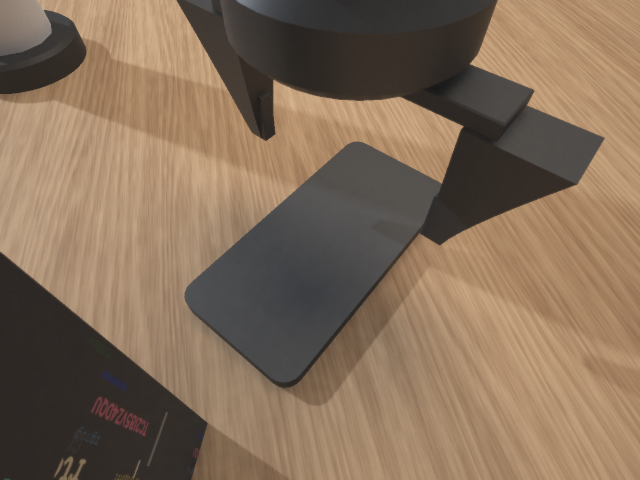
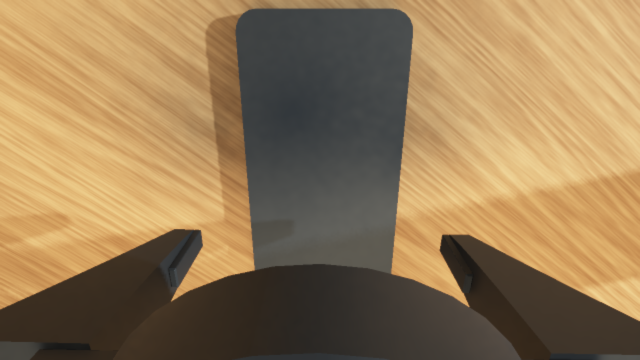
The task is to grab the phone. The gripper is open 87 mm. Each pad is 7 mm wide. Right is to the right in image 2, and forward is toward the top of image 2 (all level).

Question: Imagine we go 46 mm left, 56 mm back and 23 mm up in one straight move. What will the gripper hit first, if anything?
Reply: Nothing
